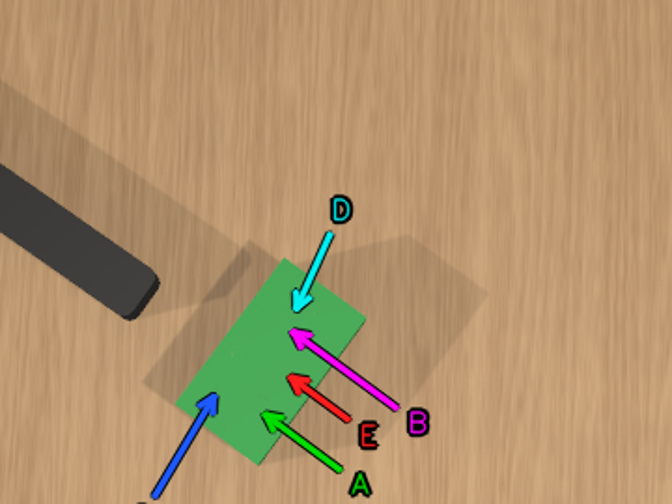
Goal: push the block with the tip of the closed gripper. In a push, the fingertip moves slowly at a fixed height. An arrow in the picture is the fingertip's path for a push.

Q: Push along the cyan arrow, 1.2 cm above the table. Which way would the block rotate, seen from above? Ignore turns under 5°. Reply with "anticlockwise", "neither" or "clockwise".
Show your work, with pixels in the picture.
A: The push goes from (330, 234) to (296, 308).
In the picture, it goes mostly down.
The center of mass is at (271, 362).
The push's line passes through the center of mass.
Pushing down, through the center of mass, slides it with almost no turn.
Answer: neither
